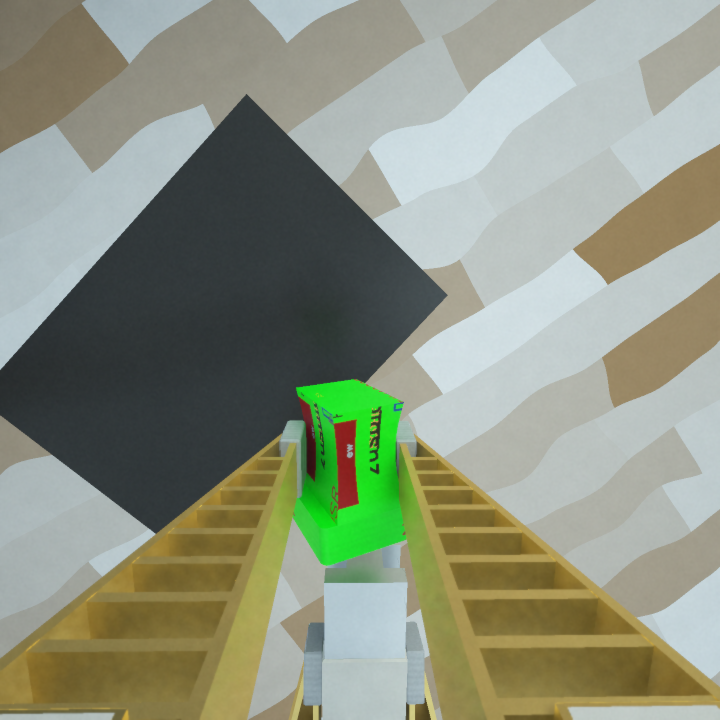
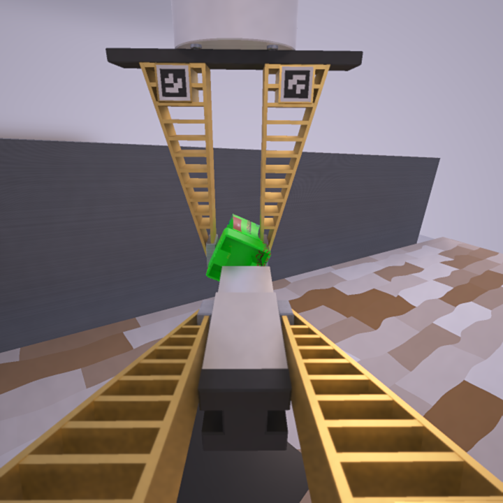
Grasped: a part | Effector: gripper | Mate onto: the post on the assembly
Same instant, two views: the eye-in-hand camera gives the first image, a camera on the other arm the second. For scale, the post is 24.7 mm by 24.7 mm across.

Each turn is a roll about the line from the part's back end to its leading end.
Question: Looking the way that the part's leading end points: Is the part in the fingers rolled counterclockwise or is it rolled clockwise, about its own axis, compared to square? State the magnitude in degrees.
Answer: 25° counterclockwise
